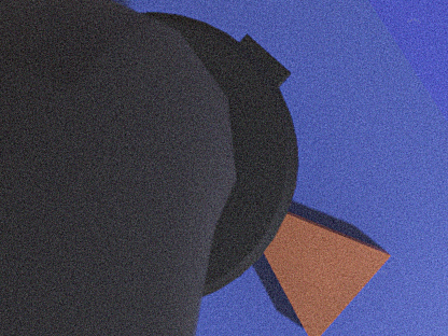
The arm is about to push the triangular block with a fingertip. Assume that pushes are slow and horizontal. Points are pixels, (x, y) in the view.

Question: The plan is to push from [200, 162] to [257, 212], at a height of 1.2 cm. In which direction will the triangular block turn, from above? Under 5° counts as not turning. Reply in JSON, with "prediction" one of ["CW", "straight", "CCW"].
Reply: {"prediction": "straight"}
